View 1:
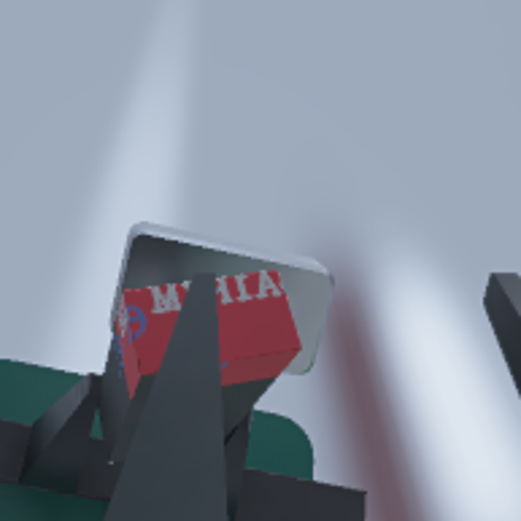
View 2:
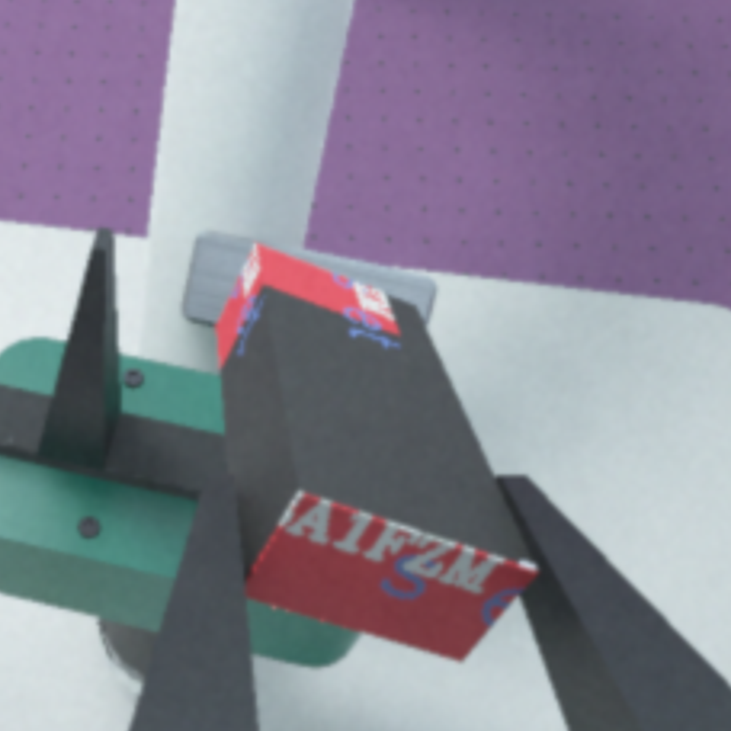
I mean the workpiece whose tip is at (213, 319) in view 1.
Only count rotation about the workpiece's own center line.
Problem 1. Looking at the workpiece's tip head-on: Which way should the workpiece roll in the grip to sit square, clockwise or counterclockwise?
Clockwise
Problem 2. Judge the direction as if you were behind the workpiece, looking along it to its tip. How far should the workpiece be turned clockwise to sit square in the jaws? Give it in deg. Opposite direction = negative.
-22
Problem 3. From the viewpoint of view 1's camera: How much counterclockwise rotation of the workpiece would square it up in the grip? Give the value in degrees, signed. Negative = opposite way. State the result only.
-22
